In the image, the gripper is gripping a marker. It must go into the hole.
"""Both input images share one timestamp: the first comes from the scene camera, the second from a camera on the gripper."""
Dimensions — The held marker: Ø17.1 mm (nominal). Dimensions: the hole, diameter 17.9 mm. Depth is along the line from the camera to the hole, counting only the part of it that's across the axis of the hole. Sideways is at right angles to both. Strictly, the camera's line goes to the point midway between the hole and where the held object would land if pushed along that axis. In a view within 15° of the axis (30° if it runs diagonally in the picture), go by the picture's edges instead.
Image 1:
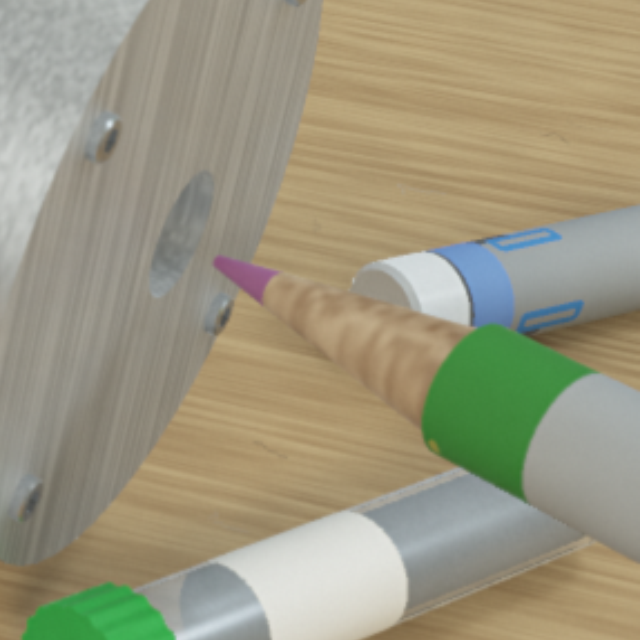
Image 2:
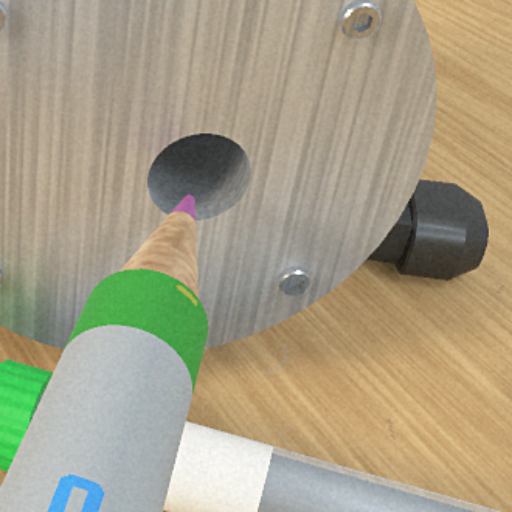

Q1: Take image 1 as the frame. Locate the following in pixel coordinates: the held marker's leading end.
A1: (217, 261)
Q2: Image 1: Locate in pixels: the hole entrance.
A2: (181, 233)
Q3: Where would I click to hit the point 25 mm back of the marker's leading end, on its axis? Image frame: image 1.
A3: (373, 341)
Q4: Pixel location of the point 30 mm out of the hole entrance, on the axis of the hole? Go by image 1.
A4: (400, 324)
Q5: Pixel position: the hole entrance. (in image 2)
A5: (198, 178)
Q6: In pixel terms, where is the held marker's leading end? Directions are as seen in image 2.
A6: (189, 199)
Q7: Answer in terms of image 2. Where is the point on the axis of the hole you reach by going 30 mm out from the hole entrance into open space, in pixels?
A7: (229, 285)
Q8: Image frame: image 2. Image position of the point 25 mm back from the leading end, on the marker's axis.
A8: (163, 272)
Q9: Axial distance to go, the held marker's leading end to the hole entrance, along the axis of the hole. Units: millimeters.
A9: 6 mm
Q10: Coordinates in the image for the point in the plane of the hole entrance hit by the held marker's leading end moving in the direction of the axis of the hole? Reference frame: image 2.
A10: (184, 179)
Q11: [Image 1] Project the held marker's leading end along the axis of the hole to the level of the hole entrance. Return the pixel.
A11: (173, 242)
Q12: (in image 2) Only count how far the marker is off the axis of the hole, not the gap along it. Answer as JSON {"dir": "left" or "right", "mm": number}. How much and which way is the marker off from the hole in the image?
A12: {"dir": "left", "mm": 2}
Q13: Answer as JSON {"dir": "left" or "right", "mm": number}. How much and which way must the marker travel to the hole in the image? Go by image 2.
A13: {"dir": "right", "mm": 2}
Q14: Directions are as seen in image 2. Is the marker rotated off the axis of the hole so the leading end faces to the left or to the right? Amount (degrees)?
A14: 15 deg right
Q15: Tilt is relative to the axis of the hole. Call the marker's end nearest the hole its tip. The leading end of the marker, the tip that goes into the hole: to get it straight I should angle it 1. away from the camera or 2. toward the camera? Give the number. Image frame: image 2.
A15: 2
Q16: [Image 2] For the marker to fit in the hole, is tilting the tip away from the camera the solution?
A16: No
